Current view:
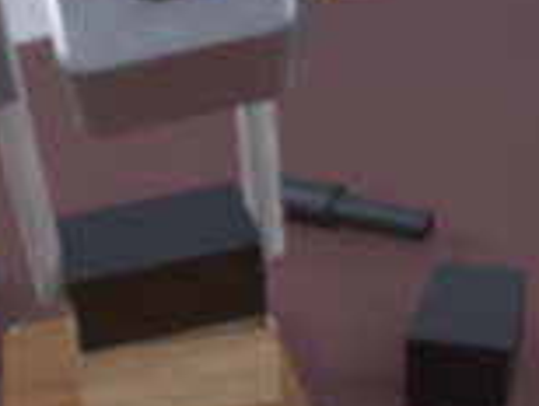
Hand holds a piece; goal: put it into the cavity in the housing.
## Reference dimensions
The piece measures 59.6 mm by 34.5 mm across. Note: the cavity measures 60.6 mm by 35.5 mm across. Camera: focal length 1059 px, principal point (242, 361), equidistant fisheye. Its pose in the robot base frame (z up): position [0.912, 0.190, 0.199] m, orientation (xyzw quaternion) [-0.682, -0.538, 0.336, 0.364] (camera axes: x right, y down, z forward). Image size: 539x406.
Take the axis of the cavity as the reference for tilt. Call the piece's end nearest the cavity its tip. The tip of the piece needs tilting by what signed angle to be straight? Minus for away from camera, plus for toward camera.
+13°

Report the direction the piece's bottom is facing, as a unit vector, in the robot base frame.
[-0.22, 0.06, -0.97]

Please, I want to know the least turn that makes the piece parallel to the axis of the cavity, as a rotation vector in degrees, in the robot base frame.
[-3, -13, 0]

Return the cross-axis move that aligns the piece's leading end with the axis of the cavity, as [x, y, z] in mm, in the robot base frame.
[-0.1, 0.0, 0.0]

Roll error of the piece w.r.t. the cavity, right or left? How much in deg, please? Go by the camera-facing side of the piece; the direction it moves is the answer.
1° right

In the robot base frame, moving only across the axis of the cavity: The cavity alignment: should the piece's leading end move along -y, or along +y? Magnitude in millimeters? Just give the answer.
0.0 mm

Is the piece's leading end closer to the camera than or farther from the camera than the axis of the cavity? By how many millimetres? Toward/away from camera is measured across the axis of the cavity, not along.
Can't tell exactly from this view: probably between 3.0 mm closer and 7.0 mm farther. A closer look or another angle would help.

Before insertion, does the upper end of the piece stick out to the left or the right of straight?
left

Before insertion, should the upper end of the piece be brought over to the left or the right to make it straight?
right
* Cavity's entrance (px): (168, 316)
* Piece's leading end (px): (166, 300)
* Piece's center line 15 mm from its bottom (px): (160, 264)
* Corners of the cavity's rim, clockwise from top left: (73, 306), (248, 279), (270, 327), (79, 357)
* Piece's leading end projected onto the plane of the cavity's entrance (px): (168, 316)
